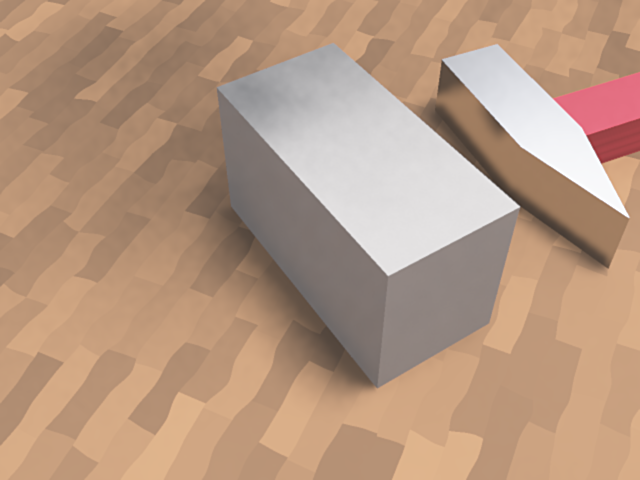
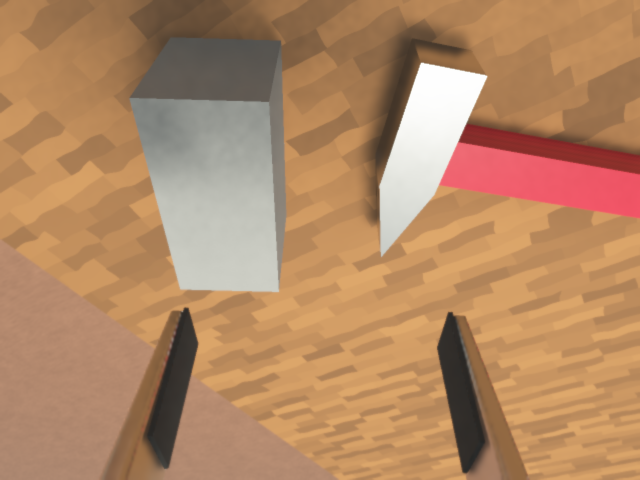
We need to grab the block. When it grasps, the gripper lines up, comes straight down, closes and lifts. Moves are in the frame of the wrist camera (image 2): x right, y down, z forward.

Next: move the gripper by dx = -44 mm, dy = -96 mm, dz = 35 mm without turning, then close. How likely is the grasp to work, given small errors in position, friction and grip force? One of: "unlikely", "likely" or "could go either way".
could go either way
